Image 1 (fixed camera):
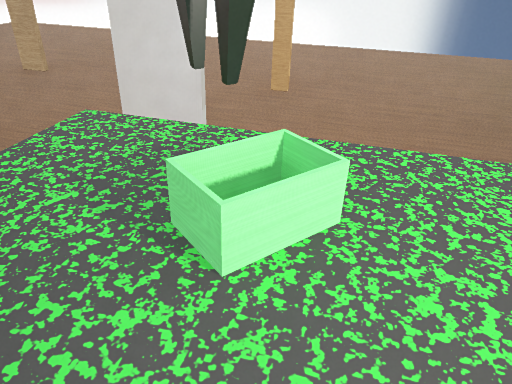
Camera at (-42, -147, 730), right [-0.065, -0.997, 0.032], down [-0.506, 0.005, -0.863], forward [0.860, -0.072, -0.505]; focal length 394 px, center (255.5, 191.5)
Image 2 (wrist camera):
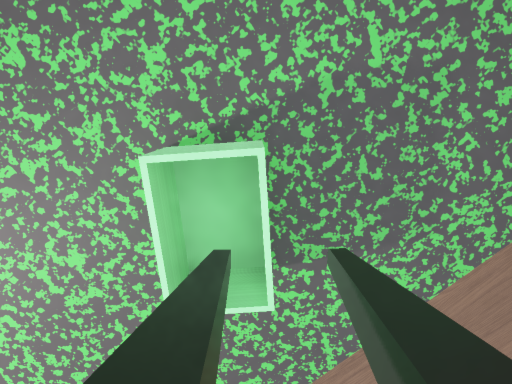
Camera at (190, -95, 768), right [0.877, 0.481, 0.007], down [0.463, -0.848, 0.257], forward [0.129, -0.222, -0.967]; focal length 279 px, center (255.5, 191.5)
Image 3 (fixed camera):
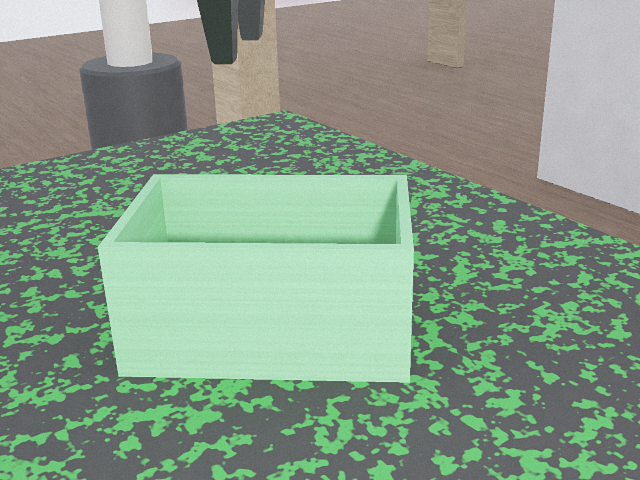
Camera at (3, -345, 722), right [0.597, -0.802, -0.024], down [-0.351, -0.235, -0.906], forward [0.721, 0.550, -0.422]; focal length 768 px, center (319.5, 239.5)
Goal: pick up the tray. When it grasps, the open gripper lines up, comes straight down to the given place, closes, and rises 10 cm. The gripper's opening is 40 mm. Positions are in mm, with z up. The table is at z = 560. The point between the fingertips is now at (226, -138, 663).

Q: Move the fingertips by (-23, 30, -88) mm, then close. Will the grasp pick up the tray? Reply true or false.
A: false

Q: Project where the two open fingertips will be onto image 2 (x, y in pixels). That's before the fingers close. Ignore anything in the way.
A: (231, 145) and (290, 144)

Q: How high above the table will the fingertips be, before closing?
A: 15 mm

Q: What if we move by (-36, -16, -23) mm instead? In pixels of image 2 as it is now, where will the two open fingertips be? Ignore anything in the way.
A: (154, 227) and (235, 226)

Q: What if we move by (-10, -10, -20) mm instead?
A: (206, 243) and (288, 243)

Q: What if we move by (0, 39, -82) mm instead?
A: (267, 150) and (327, 150)

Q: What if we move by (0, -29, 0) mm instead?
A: (200, 308) and (292, 307)
